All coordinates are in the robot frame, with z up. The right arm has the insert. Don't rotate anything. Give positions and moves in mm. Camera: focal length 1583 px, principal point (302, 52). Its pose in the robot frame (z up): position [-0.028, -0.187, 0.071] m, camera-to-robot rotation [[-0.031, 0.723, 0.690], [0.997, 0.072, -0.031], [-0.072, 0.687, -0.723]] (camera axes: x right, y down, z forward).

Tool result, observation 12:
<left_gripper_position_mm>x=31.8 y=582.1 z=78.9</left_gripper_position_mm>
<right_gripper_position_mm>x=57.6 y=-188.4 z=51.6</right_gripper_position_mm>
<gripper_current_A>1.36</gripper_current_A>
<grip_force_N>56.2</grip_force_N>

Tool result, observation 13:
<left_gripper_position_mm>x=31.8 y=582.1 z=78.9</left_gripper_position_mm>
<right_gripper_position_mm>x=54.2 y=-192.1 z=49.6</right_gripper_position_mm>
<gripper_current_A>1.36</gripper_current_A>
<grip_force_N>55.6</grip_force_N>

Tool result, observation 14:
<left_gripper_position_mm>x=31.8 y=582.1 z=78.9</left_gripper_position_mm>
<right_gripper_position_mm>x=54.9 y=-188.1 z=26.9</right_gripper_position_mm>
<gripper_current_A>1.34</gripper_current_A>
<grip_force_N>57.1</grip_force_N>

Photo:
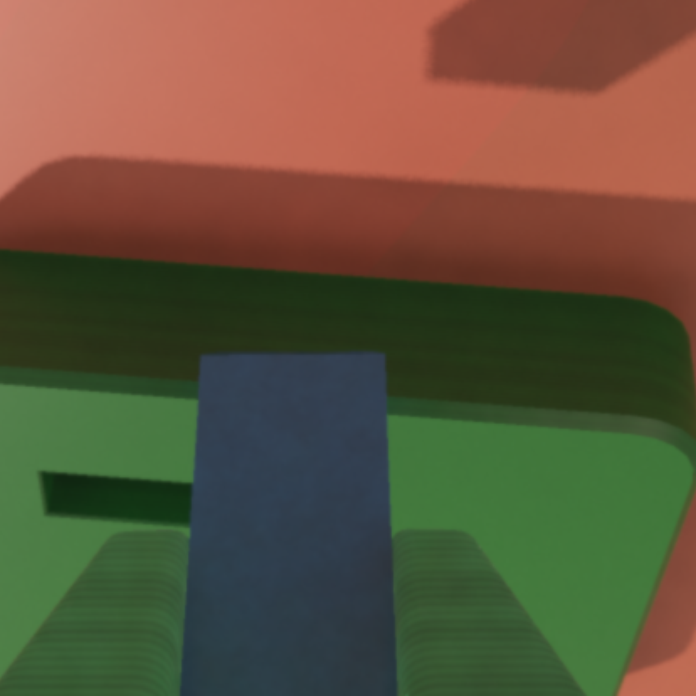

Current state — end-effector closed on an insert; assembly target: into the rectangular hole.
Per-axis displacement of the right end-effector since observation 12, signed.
x=-2.7 y=0.3 z=-24.7
